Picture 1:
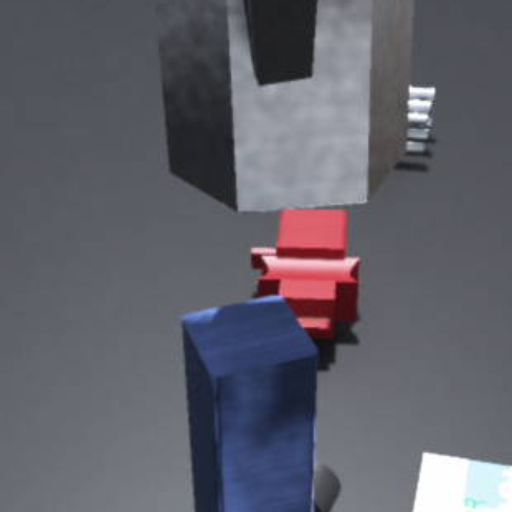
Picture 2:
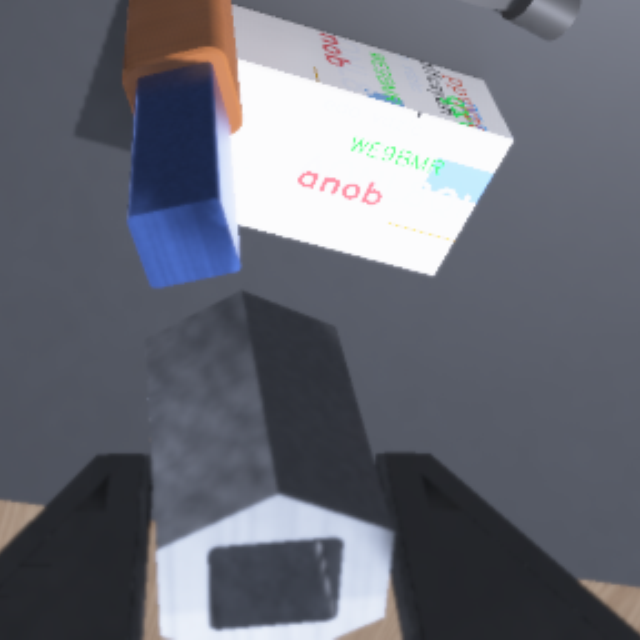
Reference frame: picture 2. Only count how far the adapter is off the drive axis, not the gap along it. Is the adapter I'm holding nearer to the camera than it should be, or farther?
It's farther than it should be.
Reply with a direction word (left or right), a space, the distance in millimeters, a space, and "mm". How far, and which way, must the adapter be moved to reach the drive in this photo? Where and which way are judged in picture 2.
left 6.4 mm
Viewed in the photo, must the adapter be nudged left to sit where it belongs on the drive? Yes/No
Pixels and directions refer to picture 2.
Yes
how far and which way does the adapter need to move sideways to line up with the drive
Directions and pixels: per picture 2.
6.4 mm left
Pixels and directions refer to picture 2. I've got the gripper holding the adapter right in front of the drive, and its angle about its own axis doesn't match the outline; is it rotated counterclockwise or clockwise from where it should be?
It's rotated 13.6° clockwise from where it should be.
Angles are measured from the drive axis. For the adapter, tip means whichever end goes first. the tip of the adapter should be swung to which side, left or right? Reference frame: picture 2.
right
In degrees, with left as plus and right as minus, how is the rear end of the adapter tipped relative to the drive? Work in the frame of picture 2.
-3.7°
